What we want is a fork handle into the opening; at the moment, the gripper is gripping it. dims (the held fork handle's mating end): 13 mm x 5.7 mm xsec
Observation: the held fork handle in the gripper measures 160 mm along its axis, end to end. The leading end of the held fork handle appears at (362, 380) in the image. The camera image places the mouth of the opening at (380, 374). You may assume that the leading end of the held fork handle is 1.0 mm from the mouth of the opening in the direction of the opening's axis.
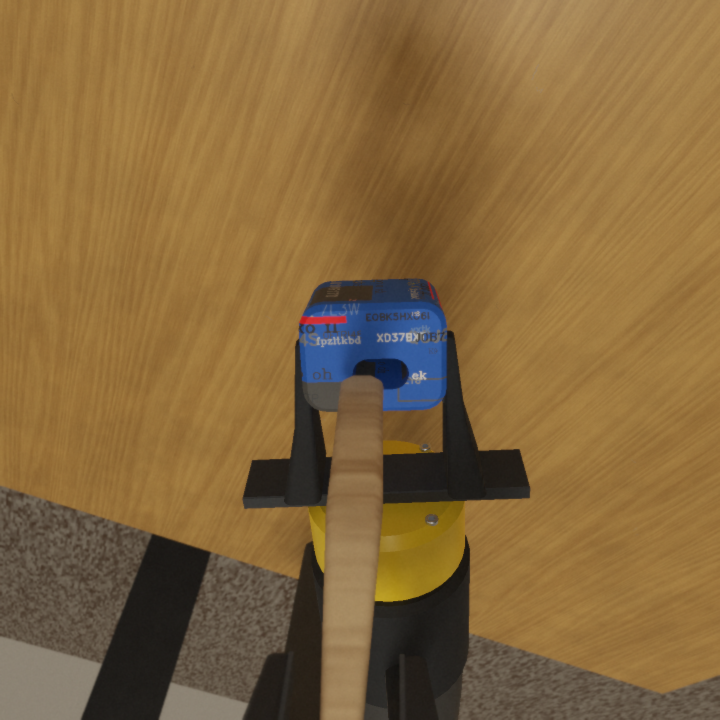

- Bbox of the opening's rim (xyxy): [352, 358, 408, 389]
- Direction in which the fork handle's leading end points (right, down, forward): [0.03, -0.47, 0.88]
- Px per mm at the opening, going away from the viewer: 3.1
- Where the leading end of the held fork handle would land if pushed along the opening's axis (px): (362, 379)
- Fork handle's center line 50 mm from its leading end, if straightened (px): (355, 452)
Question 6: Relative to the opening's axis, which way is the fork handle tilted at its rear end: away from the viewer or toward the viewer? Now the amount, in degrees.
Away, 9 degrees
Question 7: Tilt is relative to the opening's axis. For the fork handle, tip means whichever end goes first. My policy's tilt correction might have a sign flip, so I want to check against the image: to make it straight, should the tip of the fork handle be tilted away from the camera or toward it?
The tip should be tilted away from the camera.
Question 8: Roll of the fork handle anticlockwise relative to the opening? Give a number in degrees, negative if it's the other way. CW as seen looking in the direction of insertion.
-1
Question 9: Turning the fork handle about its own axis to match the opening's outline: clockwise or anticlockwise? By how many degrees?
Anticlockwise, 1 degree
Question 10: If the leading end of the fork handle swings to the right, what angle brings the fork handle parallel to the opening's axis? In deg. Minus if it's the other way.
1
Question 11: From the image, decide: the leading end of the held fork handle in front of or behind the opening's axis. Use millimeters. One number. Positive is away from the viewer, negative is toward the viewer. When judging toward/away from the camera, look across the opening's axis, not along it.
2.0
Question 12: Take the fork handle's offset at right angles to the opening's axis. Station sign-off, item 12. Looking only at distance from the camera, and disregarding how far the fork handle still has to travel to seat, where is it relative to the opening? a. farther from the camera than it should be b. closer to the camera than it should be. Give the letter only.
a
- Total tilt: 9 degrees
